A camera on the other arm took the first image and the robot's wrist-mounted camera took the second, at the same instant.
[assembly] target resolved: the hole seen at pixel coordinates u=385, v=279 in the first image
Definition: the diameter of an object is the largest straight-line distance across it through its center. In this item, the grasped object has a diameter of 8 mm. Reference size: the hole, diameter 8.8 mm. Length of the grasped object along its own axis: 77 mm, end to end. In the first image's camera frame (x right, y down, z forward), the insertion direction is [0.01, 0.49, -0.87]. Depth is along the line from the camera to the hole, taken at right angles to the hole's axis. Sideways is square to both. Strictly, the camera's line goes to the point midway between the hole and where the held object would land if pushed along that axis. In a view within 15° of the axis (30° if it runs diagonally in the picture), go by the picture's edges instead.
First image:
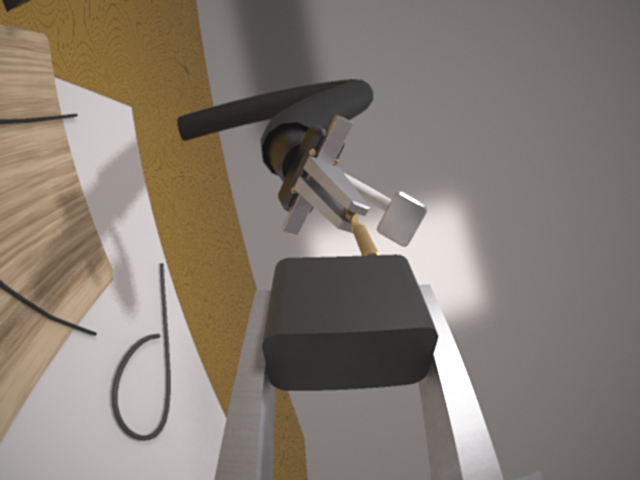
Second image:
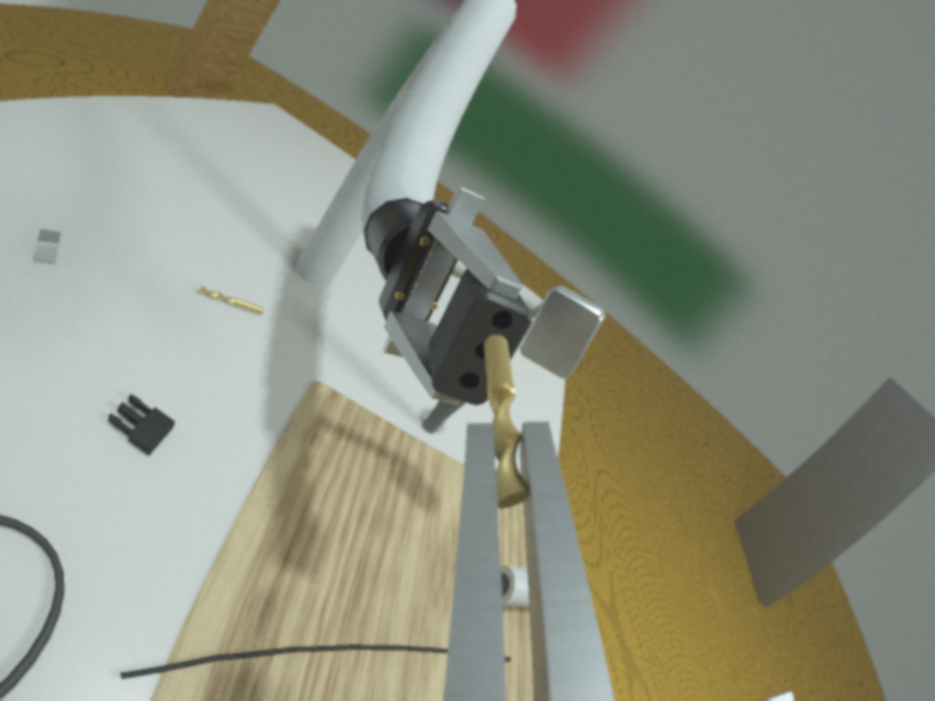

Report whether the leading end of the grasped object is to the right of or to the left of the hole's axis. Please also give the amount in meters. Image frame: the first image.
left, 0.003 m
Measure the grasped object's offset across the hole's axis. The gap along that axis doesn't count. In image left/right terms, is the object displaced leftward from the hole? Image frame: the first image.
Yes
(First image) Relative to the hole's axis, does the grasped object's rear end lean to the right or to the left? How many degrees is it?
left, 4 degrees
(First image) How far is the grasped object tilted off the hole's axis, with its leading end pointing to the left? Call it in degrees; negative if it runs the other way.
-4
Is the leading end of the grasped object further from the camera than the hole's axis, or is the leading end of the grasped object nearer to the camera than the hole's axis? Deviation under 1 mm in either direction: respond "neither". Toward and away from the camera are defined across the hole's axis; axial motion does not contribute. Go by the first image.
further
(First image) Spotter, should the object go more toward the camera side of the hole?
Yes
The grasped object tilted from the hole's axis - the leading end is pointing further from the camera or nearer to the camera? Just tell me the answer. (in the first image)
nearer
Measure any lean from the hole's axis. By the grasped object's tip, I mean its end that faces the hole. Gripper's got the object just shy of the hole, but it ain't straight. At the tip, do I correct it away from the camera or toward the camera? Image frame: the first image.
Away
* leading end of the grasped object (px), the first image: [372, 258]
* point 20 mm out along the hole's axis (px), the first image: [377, 252]
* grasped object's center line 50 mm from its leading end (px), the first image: [354, 220]
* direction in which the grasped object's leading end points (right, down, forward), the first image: [0.06, 0.40, -0.91]
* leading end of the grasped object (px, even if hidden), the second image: [495, 344]
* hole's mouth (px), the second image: [502, 320]
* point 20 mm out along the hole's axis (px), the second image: [511, 341]
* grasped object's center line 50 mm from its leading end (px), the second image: [505, 428]
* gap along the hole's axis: 0.026 m
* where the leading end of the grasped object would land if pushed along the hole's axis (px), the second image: [485, 315]
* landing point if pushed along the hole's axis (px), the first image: [381, 294]
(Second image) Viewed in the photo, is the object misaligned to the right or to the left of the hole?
Left
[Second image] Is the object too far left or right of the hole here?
left
